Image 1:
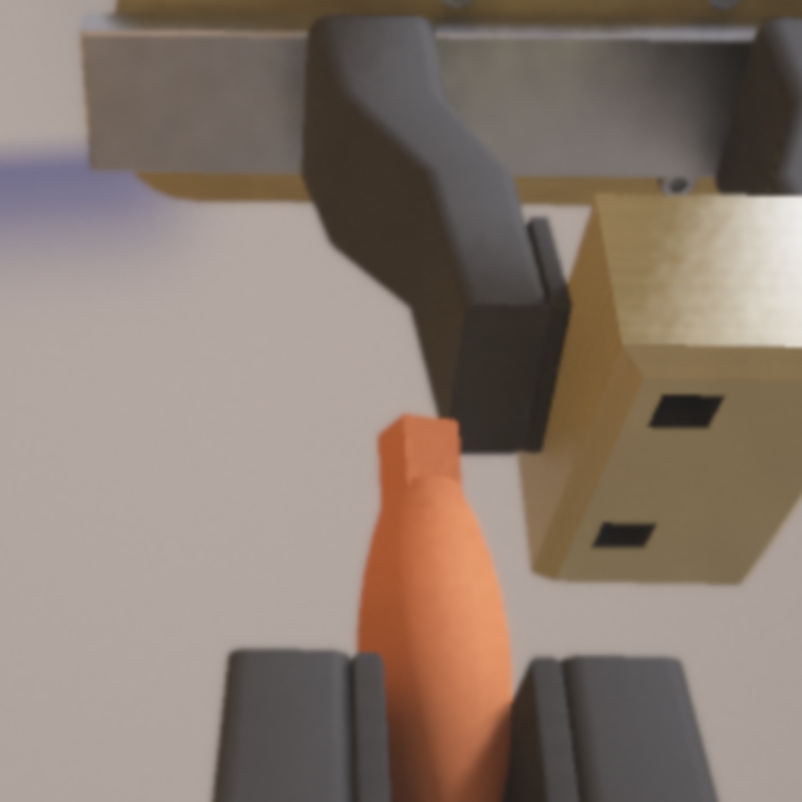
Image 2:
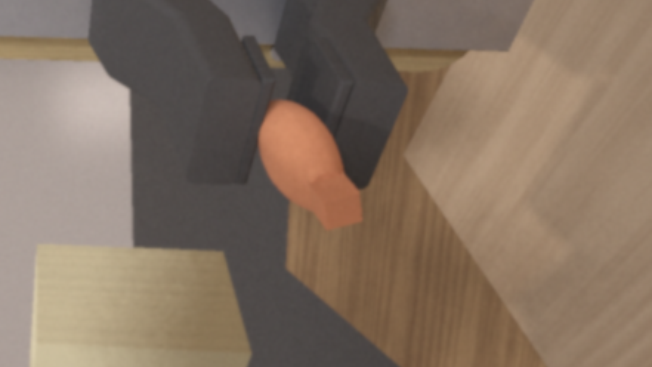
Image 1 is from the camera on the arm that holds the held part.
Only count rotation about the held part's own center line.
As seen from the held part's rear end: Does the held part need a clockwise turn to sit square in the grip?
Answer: No
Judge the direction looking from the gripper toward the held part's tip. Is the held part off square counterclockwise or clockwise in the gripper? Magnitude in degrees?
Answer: Clockwise, 20°
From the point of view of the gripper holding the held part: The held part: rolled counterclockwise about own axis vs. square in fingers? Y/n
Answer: No
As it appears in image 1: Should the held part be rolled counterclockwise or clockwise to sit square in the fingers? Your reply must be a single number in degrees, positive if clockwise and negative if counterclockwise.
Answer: -20
